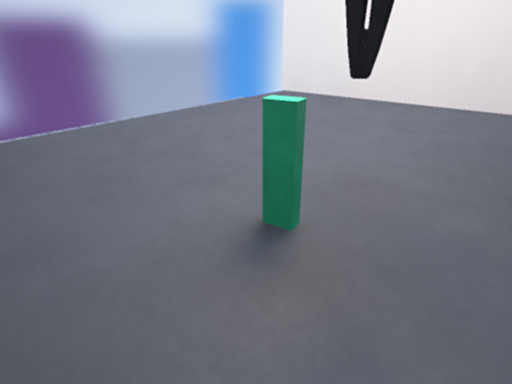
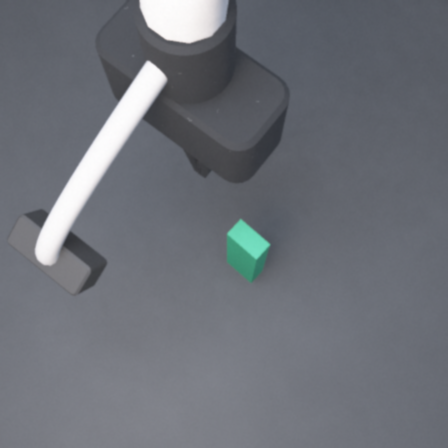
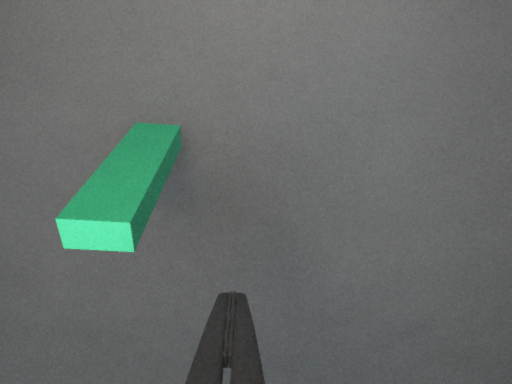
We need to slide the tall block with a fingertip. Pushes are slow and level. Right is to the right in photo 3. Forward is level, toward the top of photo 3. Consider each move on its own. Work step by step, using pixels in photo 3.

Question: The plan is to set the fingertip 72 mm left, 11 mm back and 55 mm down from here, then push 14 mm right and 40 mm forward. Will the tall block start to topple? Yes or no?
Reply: Center of mass: (135, 172)
Path: (114, 235) to (124, 175)
The push is 84 mm up, and the edge of the base is 9 mm past the center of mass.
Tipping takes table friction over about 0.1, and most tables have more.
Answer: Yes

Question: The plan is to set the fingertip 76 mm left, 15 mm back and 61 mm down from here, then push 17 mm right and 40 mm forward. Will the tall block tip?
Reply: Center of mass: (135, 172)
Path: (113, 235) to (129, 178)
The push is 78 mm up, and the edge of the base is 10 mm past the center of mass.
Tipping takes table friction over about 0.1, and most tables have more.
Answer: Yes.
